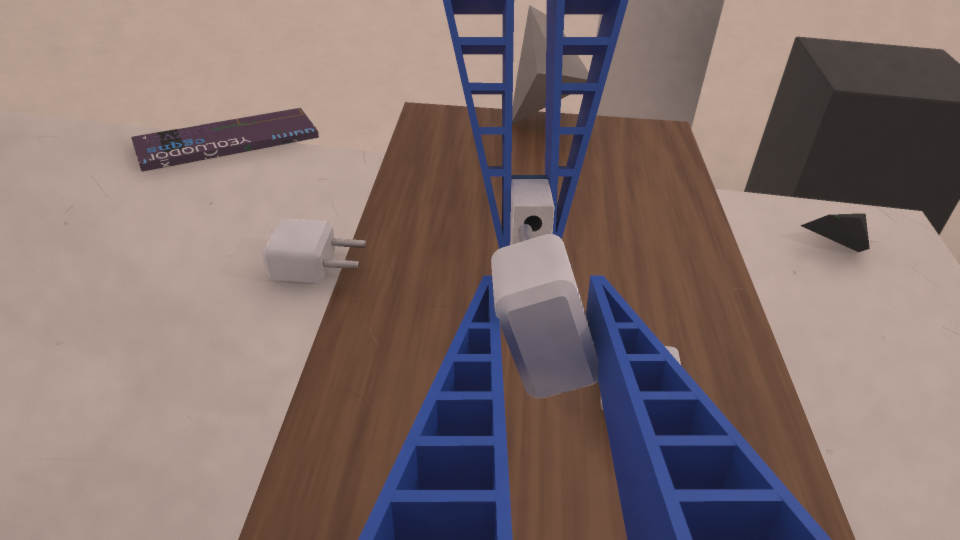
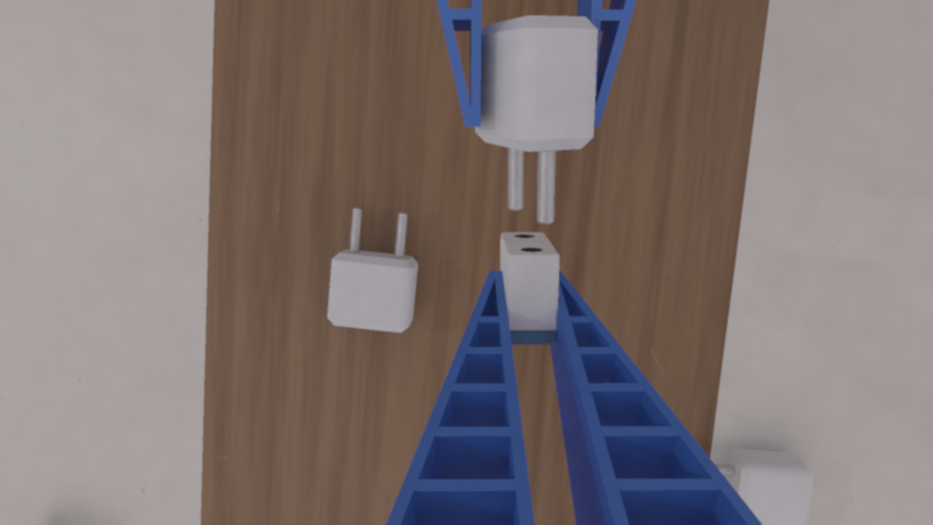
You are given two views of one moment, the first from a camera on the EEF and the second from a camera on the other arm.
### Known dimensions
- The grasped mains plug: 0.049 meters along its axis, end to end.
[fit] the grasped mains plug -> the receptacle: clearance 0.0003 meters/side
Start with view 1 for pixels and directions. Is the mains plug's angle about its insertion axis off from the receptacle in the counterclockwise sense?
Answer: Yes.
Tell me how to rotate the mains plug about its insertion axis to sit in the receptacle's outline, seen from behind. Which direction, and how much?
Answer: Clockwise, 19 degrees
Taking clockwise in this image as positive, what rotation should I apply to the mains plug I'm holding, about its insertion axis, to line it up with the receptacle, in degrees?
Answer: +19°
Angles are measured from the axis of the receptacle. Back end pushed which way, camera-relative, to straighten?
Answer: Away from the camera.
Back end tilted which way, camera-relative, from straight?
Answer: Toward the camera.
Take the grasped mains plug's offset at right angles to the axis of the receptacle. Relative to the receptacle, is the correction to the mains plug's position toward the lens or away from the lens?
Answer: Away from the lens
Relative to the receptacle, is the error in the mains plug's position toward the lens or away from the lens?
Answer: Toward the lens
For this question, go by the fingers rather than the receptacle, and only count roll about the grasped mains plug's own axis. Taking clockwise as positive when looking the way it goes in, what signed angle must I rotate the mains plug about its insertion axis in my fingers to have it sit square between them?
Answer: 19°
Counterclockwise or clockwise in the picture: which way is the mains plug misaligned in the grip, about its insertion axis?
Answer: counterclockwise
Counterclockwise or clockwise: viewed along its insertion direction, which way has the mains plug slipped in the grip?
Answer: It has slipped counterclockwise in the grip.
